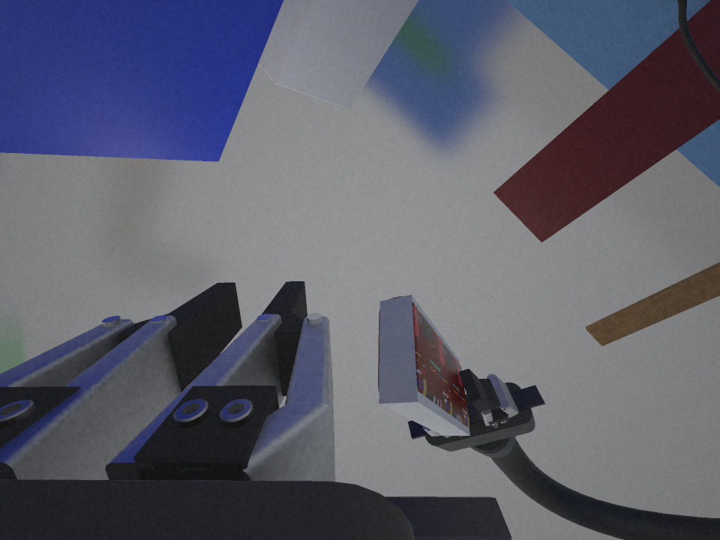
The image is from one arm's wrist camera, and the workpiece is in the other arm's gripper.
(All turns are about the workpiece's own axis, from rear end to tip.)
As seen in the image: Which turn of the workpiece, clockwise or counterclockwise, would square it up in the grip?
Counterclockwise
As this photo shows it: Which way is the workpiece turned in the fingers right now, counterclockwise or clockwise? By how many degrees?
Clockwise, 13°
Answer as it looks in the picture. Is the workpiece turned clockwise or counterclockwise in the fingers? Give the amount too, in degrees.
Clockwise, 13°
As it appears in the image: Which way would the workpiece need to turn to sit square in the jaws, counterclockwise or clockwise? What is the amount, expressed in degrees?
Counterclockwise, 13°
